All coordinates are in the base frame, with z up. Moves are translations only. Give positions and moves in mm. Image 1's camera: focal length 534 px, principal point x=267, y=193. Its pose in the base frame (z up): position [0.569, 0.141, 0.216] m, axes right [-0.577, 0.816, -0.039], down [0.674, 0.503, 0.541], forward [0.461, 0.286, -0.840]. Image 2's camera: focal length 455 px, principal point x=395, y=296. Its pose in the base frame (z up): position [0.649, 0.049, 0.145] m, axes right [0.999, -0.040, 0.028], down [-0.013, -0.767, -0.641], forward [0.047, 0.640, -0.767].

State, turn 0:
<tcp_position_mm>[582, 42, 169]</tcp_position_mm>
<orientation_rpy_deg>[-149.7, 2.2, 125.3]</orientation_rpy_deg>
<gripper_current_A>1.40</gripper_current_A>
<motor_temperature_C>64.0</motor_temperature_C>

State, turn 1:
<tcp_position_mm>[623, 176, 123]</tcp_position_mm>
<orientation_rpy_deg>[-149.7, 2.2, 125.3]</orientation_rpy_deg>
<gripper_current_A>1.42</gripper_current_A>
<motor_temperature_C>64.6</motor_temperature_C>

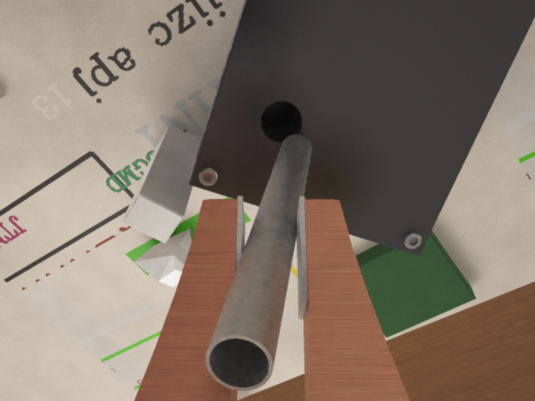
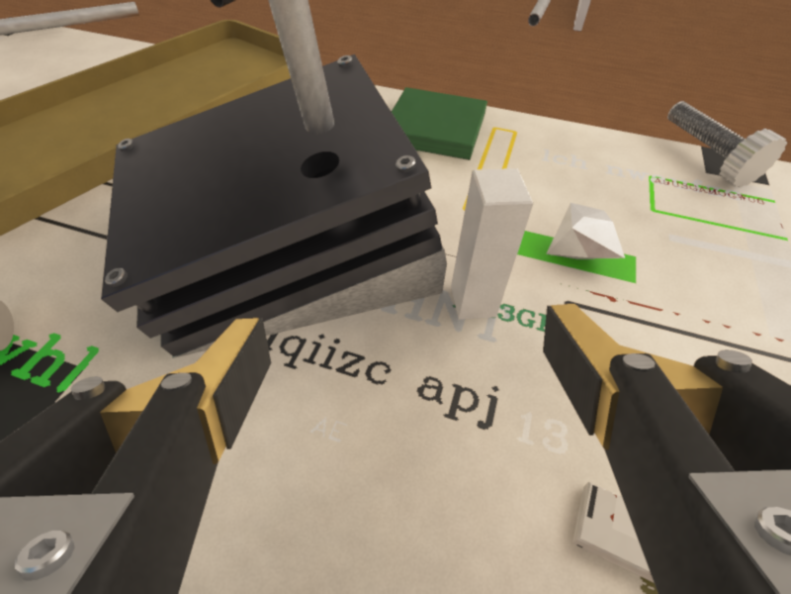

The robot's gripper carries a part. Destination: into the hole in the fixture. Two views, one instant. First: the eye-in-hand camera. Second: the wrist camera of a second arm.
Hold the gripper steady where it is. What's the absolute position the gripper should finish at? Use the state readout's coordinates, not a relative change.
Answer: [623, 176, 123]

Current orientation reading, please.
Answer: [-149.7, 2.2, 125.3]

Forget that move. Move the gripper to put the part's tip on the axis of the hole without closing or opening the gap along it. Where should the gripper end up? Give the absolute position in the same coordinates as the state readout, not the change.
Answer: [620, 169, 122]
